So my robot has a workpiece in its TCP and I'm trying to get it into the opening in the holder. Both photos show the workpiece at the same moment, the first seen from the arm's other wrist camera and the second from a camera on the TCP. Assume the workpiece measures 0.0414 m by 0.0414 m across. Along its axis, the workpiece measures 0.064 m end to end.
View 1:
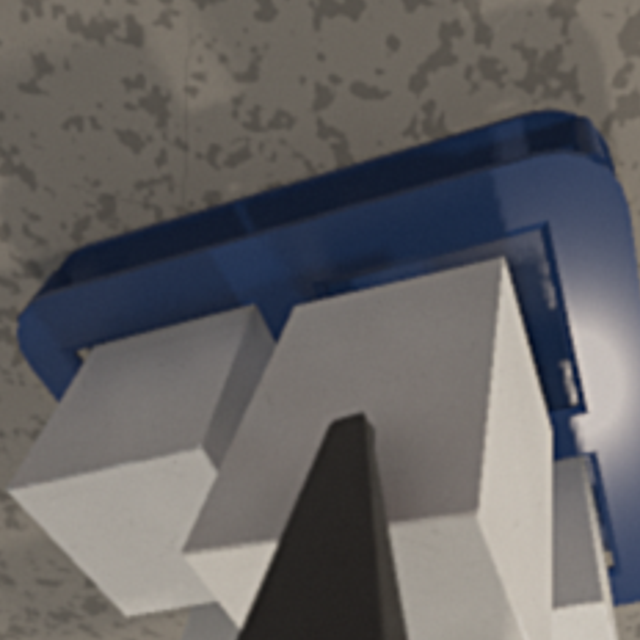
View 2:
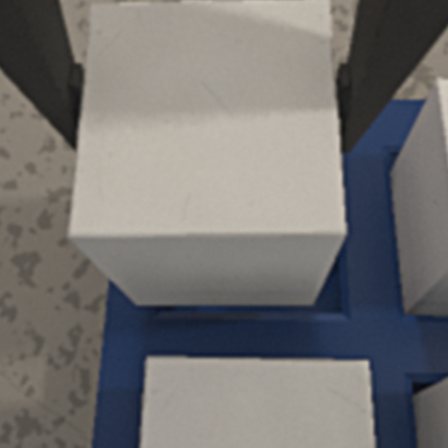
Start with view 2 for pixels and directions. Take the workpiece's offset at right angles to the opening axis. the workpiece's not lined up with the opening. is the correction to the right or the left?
to the right
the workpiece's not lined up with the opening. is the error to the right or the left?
to the left
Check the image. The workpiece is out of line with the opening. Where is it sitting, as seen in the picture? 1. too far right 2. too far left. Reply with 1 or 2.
2
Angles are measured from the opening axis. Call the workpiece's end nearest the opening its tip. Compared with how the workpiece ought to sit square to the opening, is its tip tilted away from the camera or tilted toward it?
Away from the camera
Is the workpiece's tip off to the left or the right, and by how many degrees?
The right, 2°
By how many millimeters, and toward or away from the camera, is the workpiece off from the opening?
4.0 mm toward the camera.
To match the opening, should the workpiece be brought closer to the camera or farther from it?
Farther
